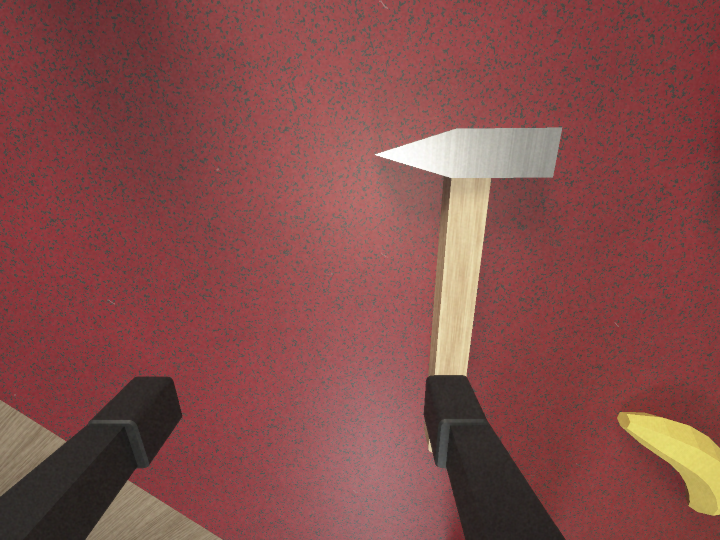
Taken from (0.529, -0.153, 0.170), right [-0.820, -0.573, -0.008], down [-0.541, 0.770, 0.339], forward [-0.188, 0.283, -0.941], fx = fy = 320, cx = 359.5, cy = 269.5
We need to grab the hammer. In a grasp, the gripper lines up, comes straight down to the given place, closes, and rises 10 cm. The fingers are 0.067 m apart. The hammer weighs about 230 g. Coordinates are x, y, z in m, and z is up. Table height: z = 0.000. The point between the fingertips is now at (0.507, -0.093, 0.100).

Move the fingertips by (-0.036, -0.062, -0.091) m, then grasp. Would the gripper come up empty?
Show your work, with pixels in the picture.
Open fingertips: (392, 221) and (525, 220)
Their height above the table: 0.009 m
Way in: clear.
The fingers overlap it by 0.006 m from their tips.
Width at the pads: 0.017 m
Once gripped, the pads press on it head-on.
Weight: about 230 g
Center of mass: (472, 180), 0.020 m horizontally from the middle of where it's gripped
The pads can hold that.
Answer: No

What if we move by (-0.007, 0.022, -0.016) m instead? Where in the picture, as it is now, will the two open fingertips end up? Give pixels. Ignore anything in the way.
(196, 416) and (392, 415)

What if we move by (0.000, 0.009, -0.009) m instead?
(183, 394) and (400, 394)

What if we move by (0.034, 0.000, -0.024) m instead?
(122, 295) and (328, 294)

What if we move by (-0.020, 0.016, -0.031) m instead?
(250, 392) and (423, 391)
